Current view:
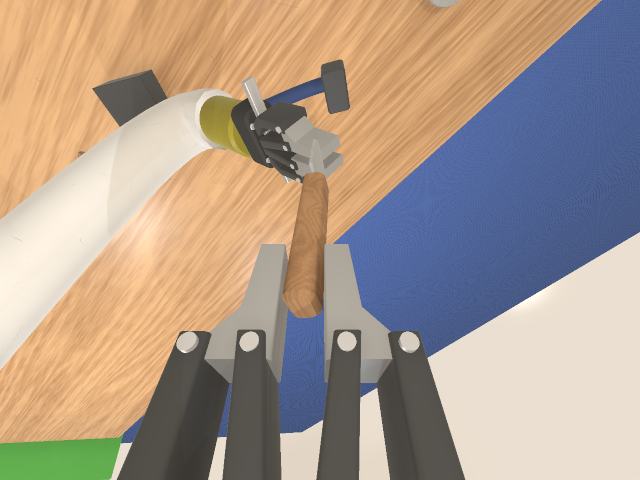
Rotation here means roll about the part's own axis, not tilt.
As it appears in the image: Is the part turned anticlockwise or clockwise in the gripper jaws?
Anticlockwise

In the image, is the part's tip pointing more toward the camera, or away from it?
Away

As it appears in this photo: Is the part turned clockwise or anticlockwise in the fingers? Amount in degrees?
Anticlockwise, 13.8 degrees

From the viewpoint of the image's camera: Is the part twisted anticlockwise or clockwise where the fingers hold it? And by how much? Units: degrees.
Anticlockwise, 13.8 degrees
